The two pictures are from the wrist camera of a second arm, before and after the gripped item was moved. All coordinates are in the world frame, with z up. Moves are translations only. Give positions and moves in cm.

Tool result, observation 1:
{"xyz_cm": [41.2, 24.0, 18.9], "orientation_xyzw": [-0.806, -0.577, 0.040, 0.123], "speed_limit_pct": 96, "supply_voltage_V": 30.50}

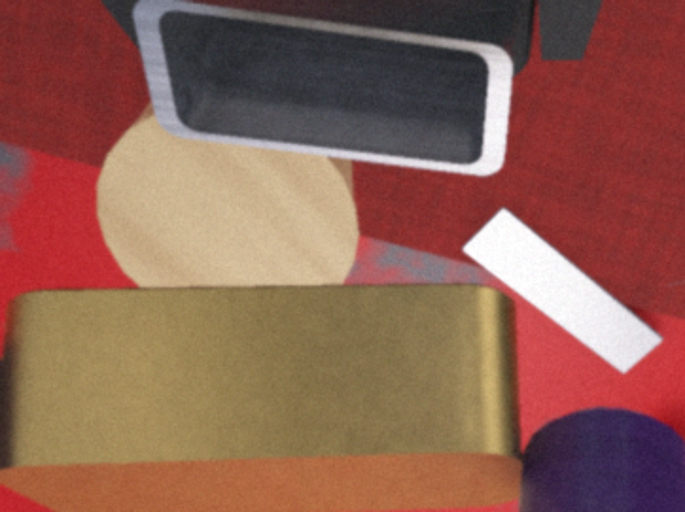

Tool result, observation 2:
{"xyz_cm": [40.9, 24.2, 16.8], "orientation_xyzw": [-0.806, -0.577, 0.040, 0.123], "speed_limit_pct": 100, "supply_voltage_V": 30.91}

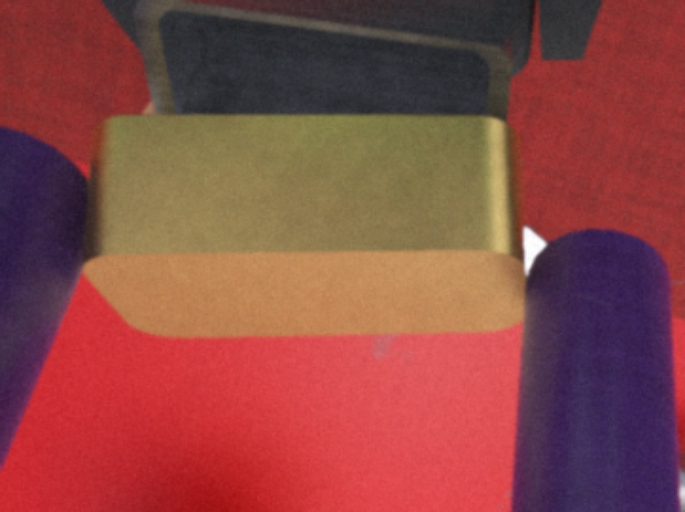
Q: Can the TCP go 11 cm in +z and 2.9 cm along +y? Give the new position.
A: [40.9, 27.1, 27.8]
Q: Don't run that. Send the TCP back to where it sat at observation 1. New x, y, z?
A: [41.2, 24.0, 18.9]
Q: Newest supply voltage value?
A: 30.91 V
